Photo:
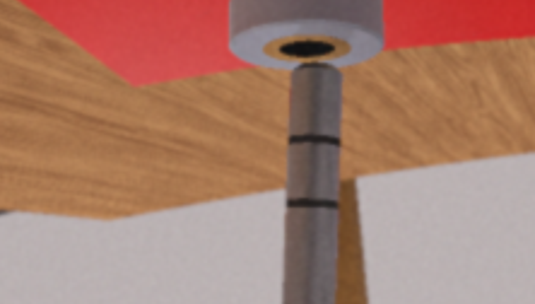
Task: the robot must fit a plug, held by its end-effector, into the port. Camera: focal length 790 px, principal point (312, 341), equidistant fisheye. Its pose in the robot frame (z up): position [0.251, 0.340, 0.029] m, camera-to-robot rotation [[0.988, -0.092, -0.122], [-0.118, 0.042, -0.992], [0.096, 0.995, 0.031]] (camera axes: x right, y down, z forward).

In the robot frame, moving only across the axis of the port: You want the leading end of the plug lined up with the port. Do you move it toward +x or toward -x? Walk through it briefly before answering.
Move to the right ≈ -1.2 mm, along [0.99, -0.11, 0.08]
Move further from the camera ≈ -0.3 mm, along [-0.11, -0.99, -0.02]
x: -1.2 × 0.99 + -0.3 × -0.11 = -1.2 mm
So: -x
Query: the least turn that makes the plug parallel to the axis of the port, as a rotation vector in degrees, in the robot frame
[-2, 3, 0]
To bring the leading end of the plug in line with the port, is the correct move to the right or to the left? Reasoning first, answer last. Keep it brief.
Tip at (316, 66), port at (307, 48)
Gap along the axis ≈ 2.2 mm
Pushed straight in, it lands at (316, 49)
Its miss has a component of 9.5 px to the right
Scale that way ≈ 8.26 px/mm
Offset = 9.5 / 8.26 = 1.2 mm
So: left
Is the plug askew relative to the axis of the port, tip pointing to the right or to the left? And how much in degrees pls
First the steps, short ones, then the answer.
Tip at (316, 66)
20 mm back along its center line: (311, 230)
If it were straight, that would be at (320, 229)
The difference has a component of 9.2 px to the left
At about 8.45 px/mm, that's 9.2 / 8.45 = 1.1 mm
Its rear end leans asin(1.1 / 20) = 3° that way, so its tip points to the right
So: 3 degrees right
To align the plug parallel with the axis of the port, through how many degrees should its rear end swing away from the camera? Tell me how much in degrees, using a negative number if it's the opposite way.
-2
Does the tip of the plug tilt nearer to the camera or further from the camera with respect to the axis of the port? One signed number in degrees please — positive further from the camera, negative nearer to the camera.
-2
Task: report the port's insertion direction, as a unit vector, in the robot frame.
[0.08, 0.01, -1.00]
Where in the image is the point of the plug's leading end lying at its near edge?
(316, 62)
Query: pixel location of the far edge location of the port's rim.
(307, 57)
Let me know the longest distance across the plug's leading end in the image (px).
36
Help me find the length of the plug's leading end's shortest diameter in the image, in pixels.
9
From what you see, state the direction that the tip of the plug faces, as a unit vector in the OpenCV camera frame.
[0.04, -1.00, -0.09]
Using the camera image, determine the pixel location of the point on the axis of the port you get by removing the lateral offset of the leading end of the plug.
(307, 66)
